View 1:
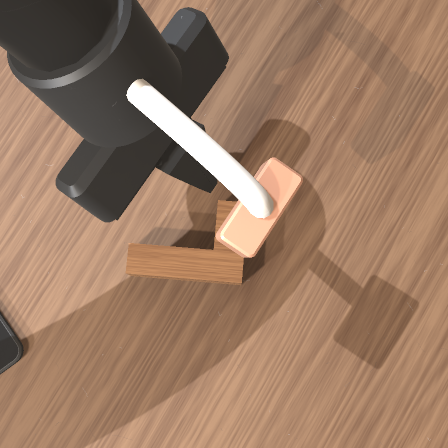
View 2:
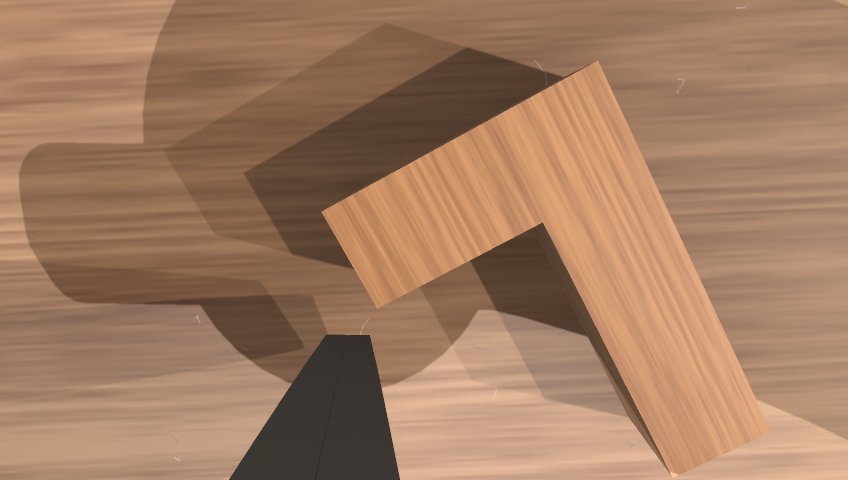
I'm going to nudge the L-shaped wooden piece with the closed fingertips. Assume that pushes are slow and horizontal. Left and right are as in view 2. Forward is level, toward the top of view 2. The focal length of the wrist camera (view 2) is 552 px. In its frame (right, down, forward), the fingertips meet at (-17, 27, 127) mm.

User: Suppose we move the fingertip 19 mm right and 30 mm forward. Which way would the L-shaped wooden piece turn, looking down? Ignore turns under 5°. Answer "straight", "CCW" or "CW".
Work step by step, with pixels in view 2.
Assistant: The push goes from (351, 357) to (435, 229).
In view 2, it goes mostly up.
The center of mass is at (560, 250).
The push's line passes left of the center of mass.
Pushing up, left of the center of mass, turns it clockwise.
Answer: CW

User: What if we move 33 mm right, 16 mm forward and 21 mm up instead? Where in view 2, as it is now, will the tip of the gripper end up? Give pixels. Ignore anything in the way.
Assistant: (508, 321)
